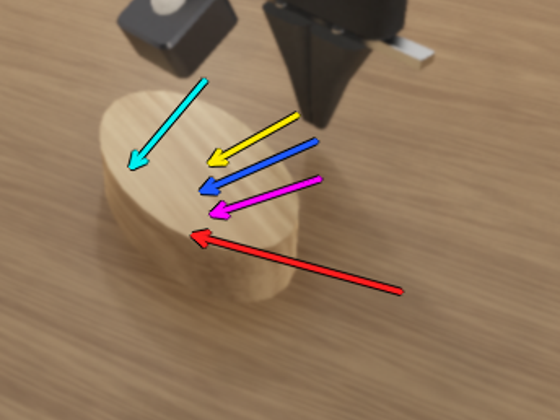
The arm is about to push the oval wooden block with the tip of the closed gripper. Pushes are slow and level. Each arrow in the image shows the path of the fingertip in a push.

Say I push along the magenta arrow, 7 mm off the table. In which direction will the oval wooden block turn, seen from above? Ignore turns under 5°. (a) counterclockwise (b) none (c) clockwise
c
